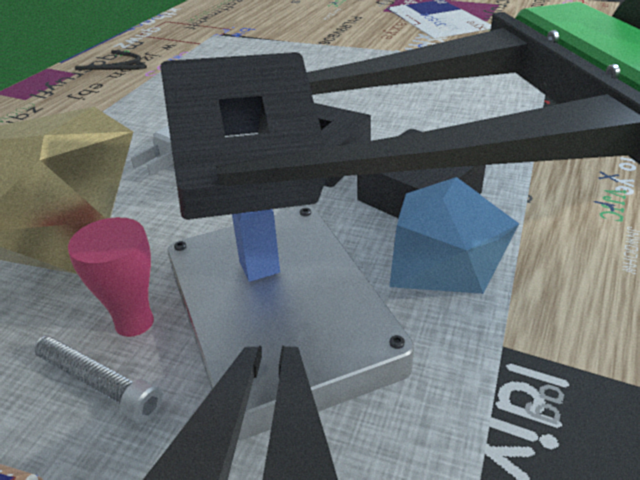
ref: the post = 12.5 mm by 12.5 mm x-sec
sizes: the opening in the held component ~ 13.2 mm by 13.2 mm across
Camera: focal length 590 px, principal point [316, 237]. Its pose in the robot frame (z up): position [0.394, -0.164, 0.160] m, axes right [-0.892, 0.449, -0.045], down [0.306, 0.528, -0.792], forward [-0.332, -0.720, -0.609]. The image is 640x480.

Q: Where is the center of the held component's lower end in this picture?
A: [241, 152]
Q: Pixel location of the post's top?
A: [251, 204]
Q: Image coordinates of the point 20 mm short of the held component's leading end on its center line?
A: [243, 117]
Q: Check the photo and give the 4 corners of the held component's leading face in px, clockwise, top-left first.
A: [164, 101], [293, 91], [320, 203], [181, 221]
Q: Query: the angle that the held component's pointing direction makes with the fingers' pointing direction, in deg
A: 86°
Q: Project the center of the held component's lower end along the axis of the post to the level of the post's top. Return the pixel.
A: [249, 207]
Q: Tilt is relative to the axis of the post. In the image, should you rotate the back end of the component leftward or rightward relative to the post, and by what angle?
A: Leftward, 6°
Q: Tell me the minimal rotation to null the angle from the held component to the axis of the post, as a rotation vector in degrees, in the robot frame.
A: [31, -3, 0]
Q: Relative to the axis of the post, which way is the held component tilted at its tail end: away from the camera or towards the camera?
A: towards
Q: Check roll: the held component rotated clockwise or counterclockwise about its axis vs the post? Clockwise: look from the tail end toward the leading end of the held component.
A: clockwise
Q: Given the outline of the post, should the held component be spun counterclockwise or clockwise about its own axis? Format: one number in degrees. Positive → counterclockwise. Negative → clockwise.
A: 9
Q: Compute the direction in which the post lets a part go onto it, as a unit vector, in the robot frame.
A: [0.00, 0.00, -1.00]
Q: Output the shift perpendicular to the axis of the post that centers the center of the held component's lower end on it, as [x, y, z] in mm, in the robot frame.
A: [-1.3, -1.4, 0.0]
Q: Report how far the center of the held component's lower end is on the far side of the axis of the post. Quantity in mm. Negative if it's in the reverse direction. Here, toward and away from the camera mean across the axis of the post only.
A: -2
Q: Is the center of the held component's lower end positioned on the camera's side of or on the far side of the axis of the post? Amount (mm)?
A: camera's side, 2 mm
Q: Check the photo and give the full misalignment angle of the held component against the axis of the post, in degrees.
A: 31°
